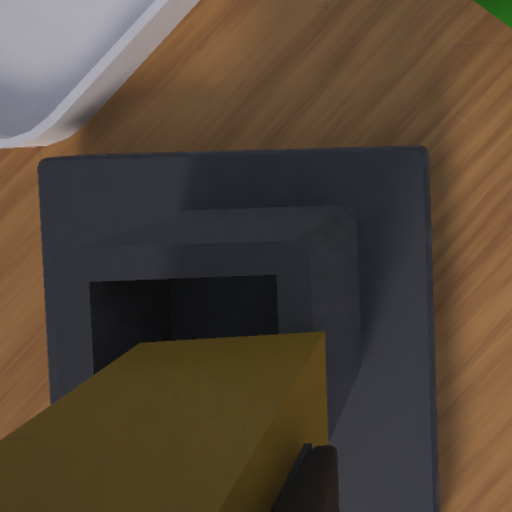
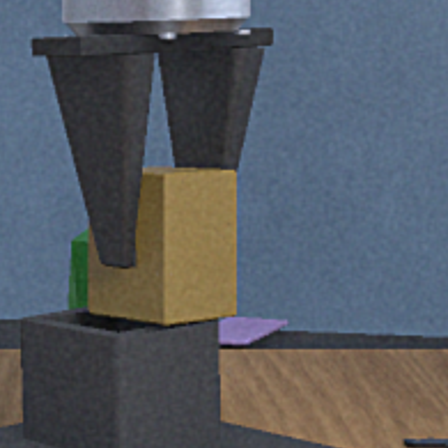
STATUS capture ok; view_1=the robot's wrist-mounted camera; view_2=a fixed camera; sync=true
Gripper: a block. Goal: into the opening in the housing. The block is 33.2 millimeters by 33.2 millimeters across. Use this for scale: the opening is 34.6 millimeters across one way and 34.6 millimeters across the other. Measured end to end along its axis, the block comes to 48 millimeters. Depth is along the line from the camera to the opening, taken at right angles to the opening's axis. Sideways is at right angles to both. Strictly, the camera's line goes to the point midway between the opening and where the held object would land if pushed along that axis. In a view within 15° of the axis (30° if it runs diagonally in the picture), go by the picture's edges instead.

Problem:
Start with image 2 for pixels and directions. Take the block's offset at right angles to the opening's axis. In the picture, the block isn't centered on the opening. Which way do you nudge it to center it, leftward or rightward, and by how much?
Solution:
Leftward, 14.1 mm

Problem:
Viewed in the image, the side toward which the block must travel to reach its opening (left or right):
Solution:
Left

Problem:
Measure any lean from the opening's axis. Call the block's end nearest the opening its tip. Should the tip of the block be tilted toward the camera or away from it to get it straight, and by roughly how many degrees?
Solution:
Away from the camera, 2.6°

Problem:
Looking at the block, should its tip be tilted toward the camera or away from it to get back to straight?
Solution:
away

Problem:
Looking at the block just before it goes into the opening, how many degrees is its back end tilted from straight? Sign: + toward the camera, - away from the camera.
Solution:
-2.6°
